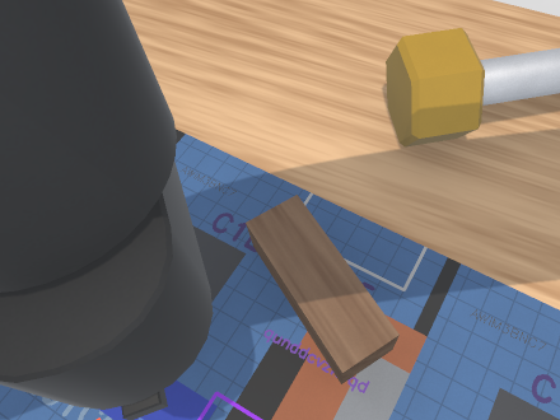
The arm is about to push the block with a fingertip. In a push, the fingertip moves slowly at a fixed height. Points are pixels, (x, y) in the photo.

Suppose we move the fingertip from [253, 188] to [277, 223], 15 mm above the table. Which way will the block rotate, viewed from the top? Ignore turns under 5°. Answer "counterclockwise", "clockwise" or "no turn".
no turn
